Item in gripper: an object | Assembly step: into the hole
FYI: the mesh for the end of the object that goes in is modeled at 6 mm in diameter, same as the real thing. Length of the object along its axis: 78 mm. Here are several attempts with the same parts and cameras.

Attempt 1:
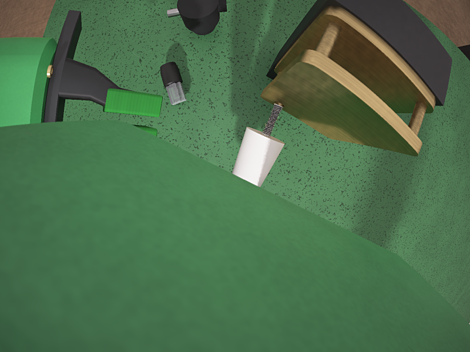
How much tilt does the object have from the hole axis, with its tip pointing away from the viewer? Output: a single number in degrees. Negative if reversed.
-7

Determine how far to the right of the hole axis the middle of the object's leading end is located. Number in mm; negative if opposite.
-0.1

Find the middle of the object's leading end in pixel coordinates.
(278, 105)

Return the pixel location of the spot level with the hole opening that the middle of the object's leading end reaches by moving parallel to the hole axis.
(279, 104)

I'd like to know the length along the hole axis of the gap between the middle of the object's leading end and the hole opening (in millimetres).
0.7 mm

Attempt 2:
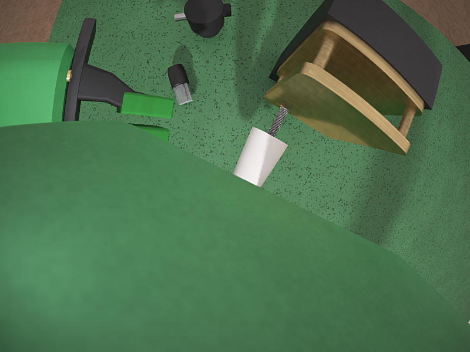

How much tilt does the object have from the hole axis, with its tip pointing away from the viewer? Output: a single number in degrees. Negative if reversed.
1

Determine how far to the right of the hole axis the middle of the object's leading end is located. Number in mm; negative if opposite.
2.8

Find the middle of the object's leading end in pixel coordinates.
(284, 108)

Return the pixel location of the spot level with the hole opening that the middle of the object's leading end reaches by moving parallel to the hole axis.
(285, 107)

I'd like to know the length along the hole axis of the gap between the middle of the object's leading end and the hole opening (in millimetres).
1.0 mm

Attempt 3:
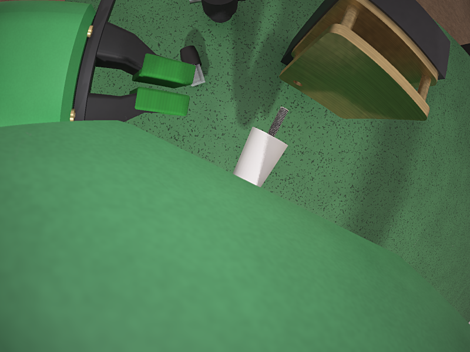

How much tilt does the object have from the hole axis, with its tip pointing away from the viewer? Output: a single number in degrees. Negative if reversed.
0

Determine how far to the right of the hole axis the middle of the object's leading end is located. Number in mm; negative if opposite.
0.0

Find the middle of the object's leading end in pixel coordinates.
(284, 108)

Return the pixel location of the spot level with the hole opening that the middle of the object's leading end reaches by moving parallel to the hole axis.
(297, 83)

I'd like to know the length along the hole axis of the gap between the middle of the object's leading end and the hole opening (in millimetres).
19.4 mm

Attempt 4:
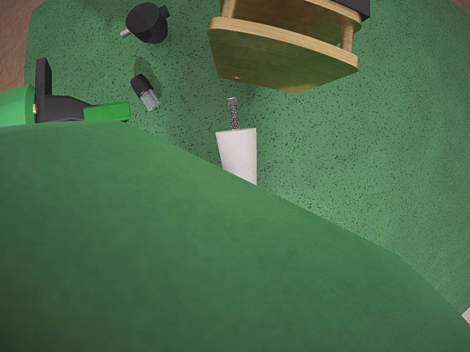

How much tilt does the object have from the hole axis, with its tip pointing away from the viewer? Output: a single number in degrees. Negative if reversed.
0

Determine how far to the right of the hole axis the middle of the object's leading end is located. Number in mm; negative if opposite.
0.1

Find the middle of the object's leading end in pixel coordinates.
(232, 98)

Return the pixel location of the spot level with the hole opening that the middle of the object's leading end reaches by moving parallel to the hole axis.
(236, 75)

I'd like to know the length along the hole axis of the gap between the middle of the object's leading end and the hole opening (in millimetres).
14.9 mm

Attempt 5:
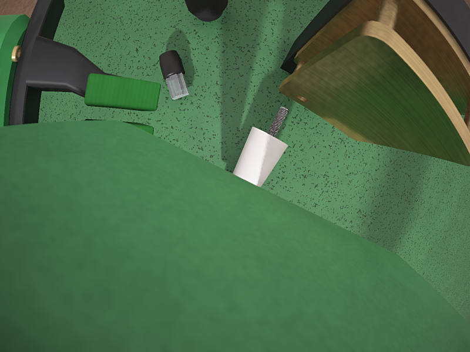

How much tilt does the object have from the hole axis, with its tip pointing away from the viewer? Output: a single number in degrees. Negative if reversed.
0

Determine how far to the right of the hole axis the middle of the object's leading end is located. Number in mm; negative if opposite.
-6.1

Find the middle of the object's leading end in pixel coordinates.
(284, 108)

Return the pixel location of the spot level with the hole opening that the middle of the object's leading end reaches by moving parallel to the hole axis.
(287, 103)

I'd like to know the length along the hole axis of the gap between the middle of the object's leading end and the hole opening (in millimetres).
3.5 mm

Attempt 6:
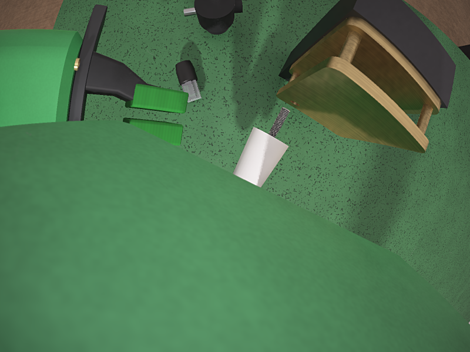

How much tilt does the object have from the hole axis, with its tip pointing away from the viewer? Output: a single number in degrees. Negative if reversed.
0

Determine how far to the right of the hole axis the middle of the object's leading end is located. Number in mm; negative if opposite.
-3.2

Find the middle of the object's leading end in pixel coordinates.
(286, 109)

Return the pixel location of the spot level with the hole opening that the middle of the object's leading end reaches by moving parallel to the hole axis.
(290, 101)

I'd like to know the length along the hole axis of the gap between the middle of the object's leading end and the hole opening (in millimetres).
6.1 mm

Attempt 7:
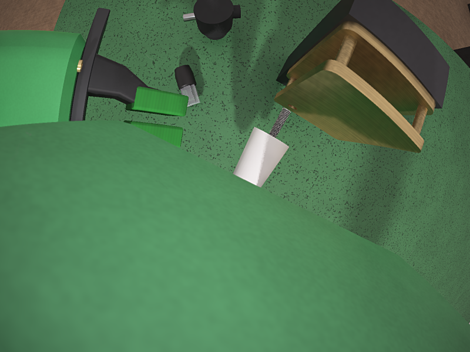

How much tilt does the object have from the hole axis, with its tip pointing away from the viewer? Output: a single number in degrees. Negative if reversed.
-2

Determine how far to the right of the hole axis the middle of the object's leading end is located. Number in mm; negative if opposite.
-2.3

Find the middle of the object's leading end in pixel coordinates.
(286, 109)

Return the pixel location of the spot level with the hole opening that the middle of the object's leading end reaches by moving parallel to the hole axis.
(289, 104)

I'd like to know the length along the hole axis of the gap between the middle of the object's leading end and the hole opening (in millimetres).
3.7 mm

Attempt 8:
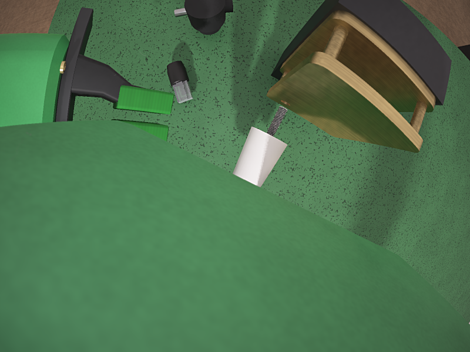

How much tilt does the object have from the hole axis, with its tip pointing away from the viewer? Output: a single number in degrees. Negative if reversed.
0

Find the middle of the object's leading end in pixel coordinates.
(283, 108)

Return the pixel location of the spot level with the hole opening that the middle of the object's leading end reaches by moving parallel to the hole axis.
(285, 104)

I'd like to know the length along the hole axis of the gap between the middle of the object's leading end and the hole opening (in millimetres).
2.7 mm
